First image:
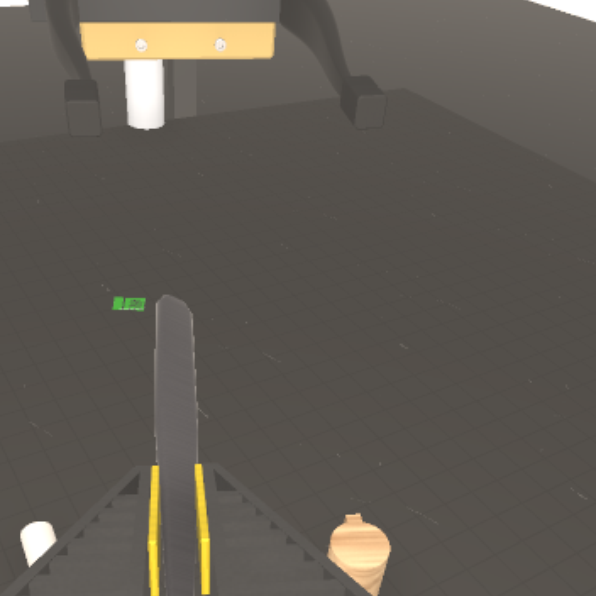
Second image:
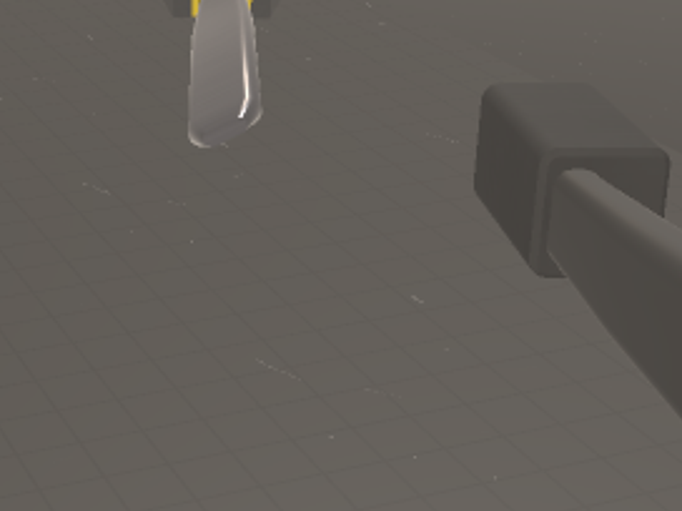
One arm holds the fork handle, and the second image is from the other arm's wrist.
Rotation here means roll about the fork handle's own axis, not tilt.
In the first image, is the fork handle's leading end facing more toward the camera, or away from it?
away
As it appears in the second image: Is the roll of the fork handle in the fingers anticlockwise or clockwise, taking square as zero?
anticlockwise
